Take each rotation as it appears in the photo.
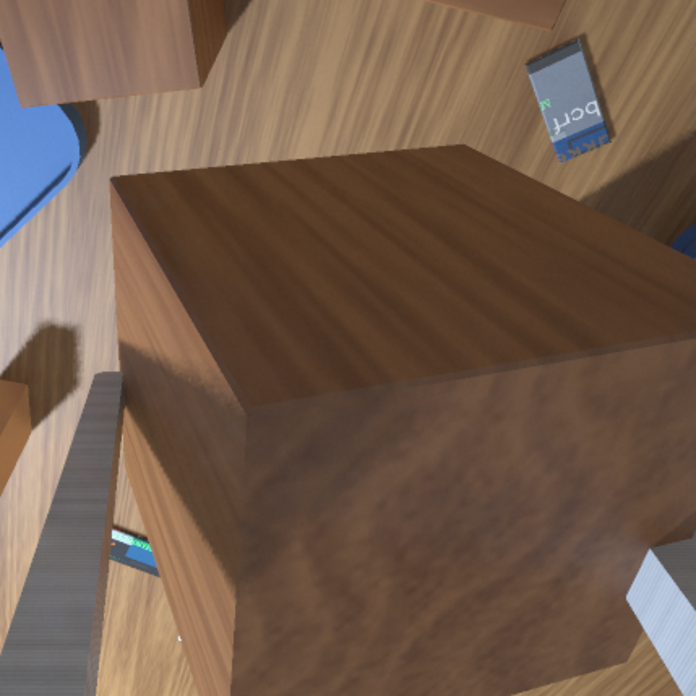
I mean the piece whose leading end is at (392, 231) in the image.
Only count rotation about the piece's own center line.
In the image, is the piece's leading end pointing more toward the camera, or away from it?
Toward
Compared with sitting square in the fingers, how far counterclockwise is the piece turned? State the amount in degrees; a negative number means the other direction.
16
